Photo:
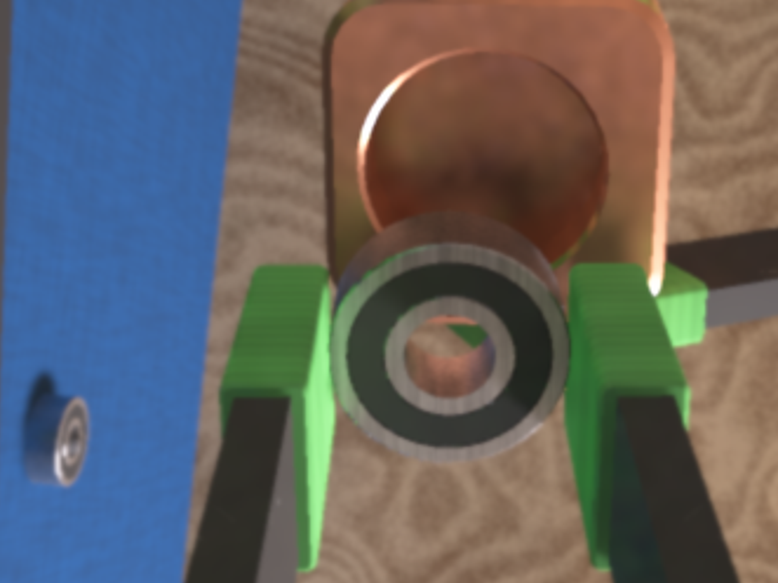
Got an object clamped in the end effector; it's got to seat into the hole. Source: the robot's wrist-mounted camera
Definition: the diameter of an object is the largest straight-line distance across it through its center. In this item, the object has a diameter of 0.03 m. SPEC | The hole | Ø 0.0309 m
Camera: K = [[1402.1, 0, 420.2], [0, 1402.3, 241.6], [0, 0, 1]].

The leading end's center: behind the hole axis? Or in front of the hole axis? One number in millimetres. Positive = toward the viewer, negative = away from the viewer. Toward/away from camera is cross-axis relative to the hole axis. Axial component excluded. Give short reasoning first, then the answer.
Leading end at (448, 318), hole at (482, 172)
Gap along the axis ≈ 3.3 mm
Pushed straight in, it lands at (450, 309)
Its miss has a component of 140.8 px away from the viewer
Scale that way ≈ 7.24 px/mm
Offset = 140.8 / 7.24 = 19.4 mm
So: -19.4

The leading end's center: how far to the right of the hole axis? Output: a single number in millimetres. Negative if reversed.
-0.7

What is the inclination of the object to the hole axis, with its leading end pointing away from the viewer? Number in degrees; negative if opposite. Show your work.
Leading end at (448, 318)
10 mm back along its center line: (449, 352)
If it were straight, that would be at (442, 349)
The difference has a component of 2.3 px away from the viewer
At about 7.41 px/mm, that's 2.3 / 7.41 = 0.3 mm
Its back end leans asin(0.3 / 10) = 2° that way, so its leading end points toward the viewer
So: -2

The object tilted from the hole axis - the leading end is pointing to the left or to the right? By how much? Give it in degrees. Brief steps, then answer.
Leading end at (448, 318)
10 mm back along its center line: (449, 352)
If it were straight, that would be at (442, 349)
The difference has a component of 8.0 px to the right
At about 8.08 px/mm, that's 8.0 / 8.08 = 1.0 mm
Its back end leans asin(1.0 / 10) = 6° that way, so its leading end points to the left
So: Left, 6°

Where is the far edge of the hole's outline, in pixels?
(460, 282)

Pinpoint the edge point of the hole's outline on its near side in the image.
(505, 55)
